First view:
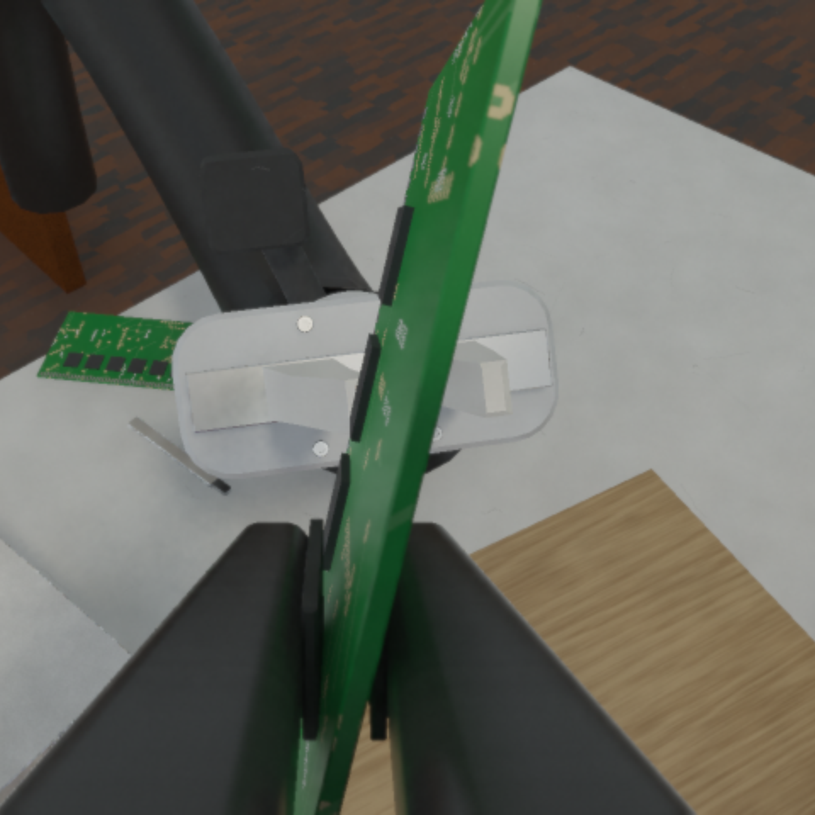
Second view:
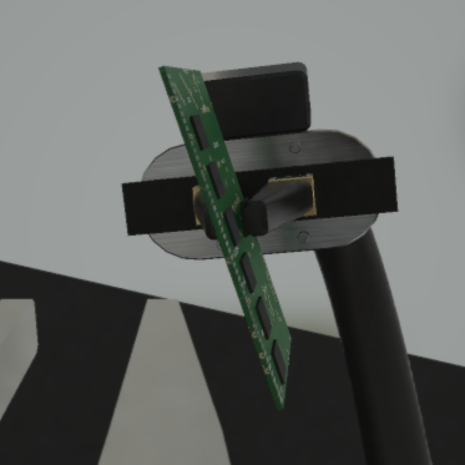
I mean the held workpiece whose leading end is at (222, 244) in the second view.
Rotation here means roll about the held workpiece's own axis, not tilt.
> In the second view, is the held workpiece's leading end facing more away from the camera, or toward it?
Toward

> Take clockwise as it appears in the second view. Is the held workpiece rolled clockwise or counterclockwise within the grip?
Counterclockwise
